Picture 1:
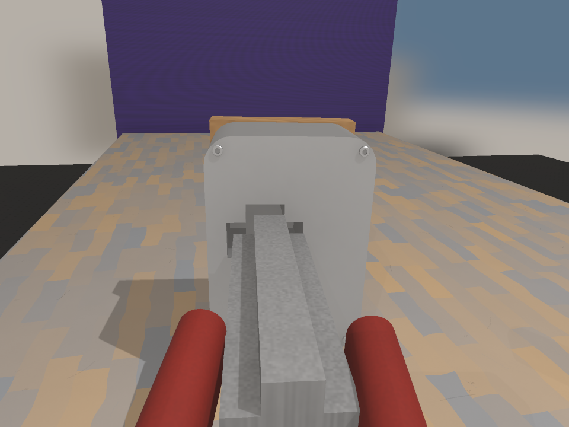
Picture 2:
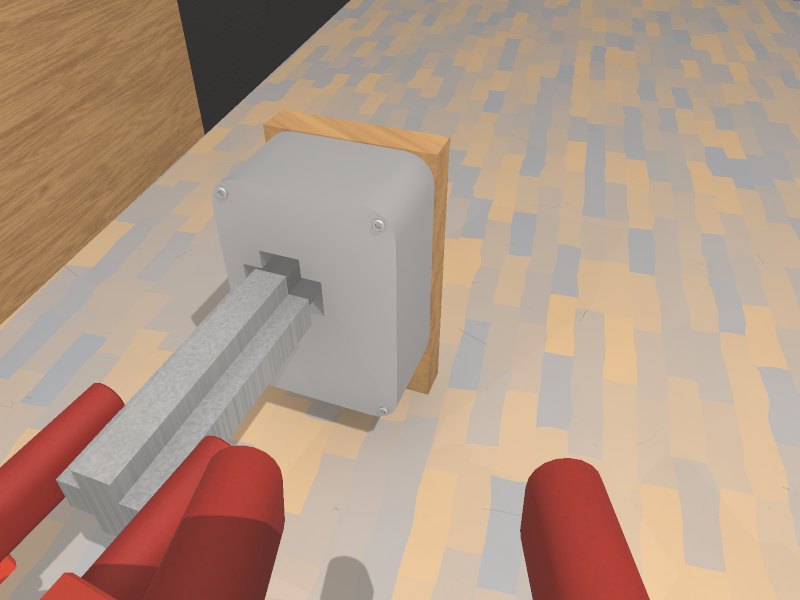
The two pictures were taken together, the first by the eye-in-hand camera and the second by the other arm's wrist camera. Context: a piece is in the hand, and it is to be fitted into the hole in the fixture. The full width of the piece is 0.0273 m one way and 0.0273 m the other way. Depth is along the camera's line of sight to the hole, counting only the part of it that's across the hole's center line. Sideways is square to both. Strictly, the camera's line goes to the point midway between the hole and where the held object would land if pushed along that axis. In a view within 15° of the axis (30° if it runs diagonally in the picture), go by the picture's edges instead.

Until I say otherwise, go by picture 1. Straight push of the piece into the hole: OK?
Yes. It's lined up and straight, so slide it straight in.
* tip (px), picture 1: (268, 247)
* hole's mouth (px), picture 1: (265, 240)
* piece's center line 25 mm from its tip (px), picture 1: (272, 279)
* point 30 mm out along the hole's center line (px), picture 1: (268, 275)
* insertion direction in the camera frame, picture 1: [-0.09, -0.34, 0.93]
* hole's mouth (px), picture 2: (283, 290)
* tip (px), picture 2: (275, 303)
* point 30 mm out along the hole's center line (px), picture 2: (239, 343)
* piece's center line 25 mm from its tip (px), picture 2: (237, 349)
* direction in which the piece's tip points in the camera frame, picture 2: [0.35, -0.59, 0.72]
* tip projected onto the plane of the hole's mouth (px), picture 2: (286, 289)
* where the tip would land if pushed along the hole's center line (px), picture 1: (267, 239)
